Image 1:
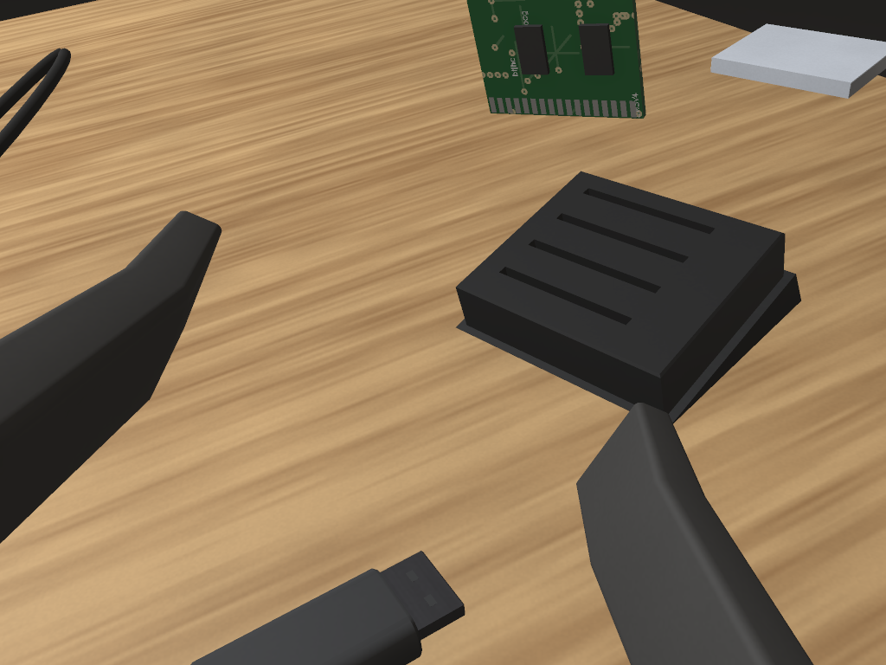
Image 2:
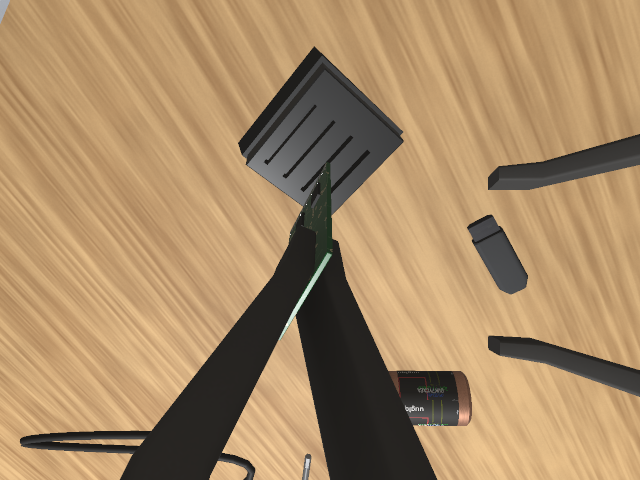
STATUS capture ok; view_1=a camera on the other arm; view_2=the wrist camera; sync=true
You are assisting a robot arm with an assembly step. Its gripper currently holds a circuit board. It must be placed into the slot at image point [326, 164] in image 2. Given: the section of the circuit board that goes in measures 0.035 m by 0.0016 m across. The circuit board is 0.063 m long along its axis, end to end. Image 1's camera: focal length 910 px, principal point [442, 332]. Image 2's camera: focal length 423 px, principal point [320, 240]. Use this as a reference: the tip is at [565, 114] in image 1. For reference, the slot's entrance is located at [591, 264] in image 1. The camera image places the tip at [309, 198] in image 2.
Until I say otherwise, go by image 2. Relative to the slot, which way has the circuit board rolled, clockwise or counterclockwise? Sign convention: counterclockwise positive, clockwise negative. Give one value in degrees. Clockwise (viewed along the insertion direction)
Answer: 15

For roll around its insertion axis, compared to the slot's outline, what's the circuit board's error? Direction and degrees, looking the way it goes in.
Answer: Counterclockwise 15°

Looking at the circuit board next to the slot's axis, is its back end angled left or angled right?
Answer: Left

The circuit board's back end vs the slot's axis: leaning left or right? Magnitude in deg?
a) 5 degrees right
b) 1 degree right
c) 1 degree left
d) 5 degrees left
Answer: d
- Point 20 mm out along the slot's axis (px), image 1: [580, 195]
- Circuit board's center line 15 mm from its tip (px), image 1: [554, 47]
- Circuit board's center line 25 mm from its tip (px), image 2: [307, 230]
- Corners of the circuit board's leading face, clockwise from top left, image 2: [326, 161], [330, 163], [293, 232], [290, 231]
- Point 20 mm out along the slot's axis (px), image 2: [329, 181]
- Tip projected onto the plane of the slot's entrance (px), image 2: [305, 166]
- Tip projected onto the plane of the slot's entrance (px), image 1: [584, 238]

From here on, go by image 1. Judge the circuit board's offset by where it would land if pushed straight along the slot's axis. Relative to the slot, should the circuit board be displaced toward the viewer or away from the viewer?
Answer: Toward the viewer

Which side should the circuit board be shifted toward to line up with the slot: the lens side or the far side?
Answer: the lens side
